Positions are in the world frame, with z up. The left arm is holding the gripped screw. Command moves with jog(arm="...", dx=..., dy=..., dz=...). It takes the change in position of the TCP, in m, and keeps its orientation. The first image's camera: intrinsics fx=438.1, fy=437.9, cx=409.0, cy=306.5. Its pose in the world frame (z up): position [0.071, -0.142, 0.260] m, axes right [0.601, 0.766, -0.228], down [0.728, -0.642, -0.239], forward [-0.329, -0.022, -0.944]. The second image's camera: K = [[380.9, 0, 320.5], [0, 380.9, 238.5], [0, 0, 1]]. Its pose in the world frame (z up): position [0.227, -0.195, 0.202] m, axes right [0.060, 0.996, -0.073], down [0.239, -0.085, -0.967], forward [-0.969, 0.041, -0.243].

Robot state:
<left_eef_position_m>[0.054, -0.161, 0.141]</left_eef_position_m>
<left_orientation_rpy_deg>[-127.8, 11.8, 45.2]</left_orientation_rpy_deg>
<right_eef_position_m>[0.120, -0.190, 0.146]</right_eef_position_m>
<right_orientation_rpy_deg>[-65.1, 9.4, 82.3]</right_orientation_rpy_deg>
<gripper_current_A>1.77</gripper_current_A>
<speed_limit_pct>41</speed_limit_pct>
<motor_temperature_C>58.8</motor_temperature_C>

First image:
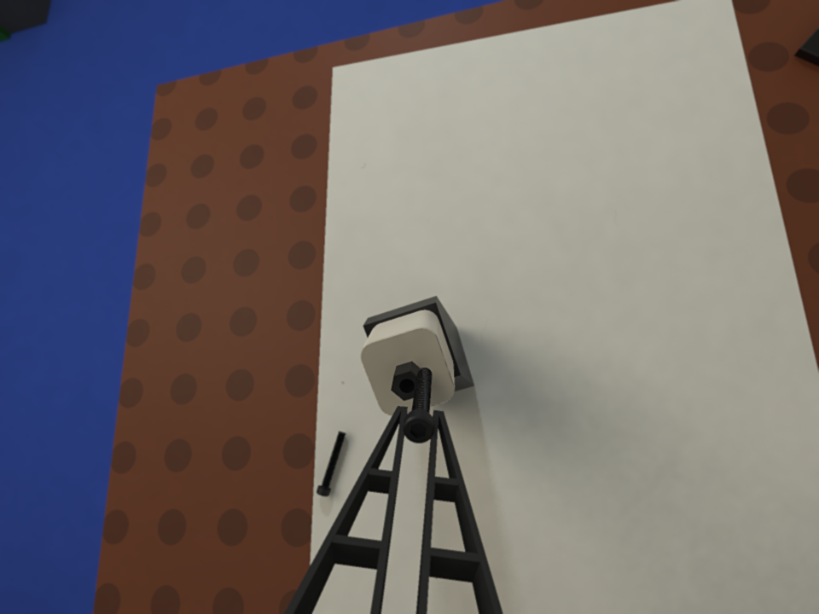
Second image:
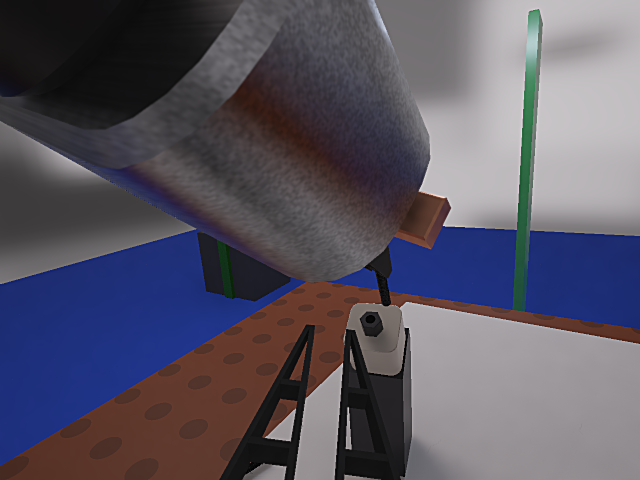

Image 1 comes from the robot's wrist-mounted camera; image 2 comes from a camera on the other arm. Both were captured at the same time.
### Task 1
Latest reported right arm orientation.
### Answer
[-65.1, 9.4, 82.3]
